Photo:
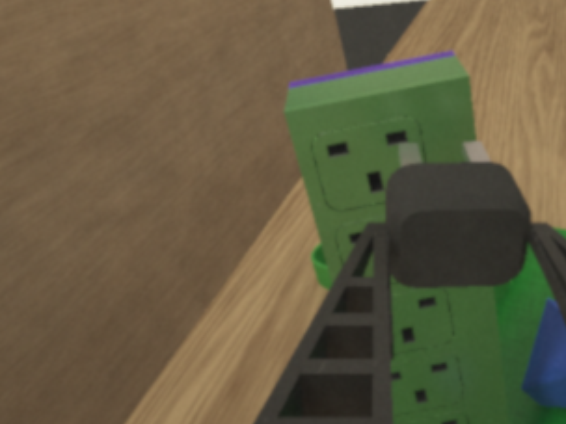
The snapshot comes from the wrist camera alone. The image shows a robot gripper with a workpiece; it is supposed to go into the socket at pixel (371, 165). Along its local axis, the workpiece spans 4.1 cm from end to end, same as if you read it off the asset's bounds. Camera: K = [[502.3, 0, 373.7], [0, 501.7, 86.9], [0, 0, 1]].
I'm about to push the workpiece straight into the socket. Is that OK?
Not yet. Swing the workpiece's back end 2° right, pivoting on its leading end. Roll it 10° counterclockwise, as seen from its back end. Move the workpiece 23 mm left. Then push it straight in.
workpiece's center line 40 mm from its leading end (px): (460, 248)
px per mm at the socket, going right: 2.7
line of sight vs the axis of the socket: 32°
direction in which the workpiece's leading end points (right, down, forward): [-0.04, -0.39, 0.92]
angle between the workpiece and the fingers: 5°
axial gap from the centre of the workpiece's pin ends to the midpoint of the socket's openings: 13 mm
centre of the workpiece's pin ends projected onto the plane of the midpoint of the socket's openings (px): (431, 152)
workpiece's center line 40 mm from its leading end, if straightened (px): (466, 247)
